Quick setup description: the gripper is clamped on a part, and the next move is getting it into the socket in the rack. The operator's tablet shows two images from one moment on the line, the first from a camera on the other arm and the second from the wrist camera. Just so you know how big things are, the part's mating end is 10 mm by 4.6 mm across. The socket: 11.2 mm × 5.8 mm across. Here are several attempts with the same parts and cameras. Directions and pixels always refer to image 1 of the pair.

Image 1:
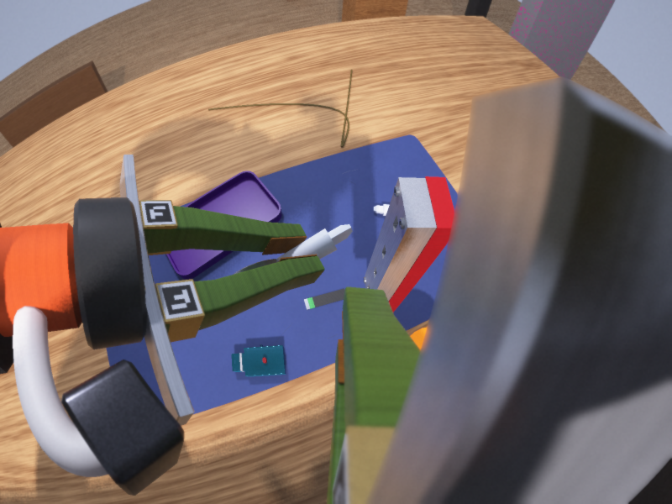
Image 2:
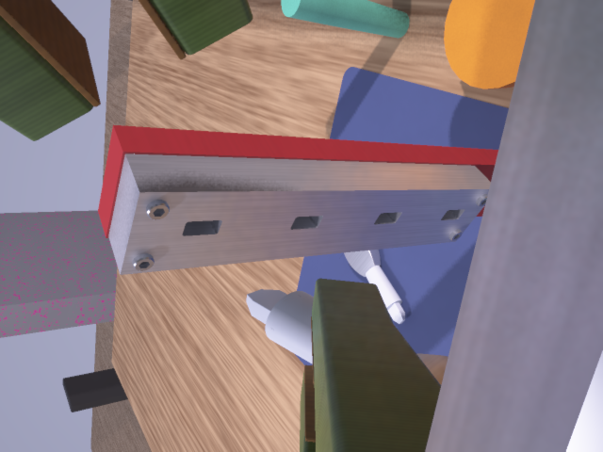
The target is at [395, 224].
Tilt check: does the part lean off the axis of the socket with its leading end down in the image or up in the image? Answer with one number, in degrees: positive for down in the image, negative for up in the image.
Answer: -29
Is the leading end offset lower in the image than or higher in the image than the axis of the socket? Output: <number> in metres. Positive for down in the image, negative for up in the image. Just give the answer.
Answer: 0.0019
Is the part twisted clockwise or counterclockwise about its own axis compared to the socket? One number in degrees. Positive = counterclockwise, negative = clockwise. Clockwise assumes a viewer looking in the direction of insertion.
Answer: 0

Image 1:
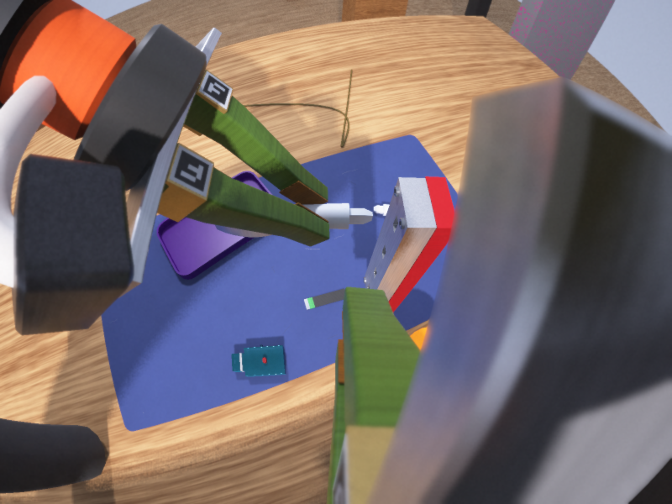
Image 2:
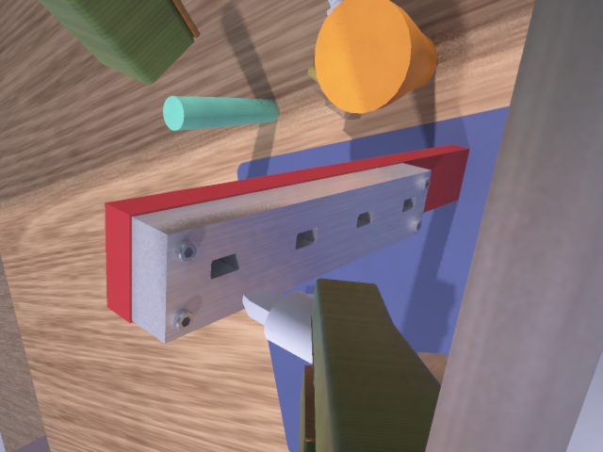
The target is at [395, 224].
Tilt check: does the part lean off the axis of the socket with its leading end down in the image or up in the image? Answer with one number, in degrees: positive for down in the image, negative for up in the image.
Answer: 1
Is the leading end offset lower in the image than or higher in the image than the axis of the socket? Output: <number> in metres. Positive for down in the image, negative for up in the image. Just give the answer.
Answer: -0.0043
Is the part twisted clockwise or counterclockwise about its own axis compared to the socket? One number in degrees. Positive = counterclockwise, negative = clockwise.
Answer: 0
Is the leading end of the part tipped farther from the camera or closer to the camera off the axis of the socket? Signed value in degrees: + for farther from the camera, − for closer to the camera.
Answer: 0

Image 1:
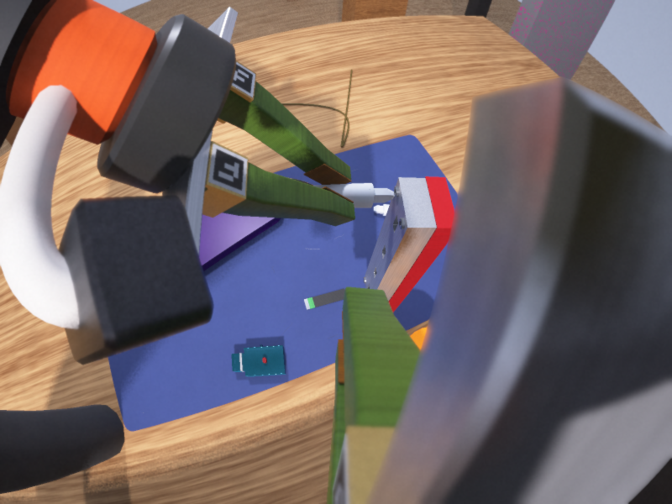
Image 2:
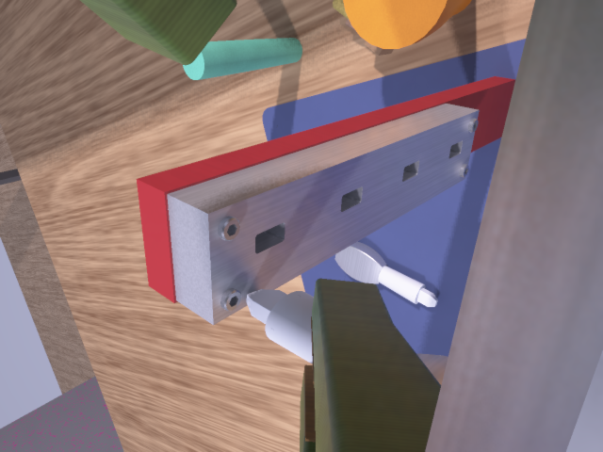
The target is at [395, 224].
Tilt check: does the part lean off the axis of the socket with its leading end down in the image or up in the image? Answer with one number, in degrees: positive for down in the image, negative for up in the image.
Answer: -1
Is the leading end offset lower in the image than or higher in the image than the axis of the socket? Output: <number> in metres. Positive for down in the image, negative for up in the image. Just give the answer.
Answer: -0.0162
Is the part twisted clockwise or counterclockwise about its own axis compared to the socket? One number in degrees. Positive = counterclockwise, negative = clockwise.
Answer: -8
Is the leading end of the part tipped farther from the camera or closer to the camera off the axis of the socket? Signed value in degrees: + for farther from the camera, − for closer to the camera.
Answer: 3
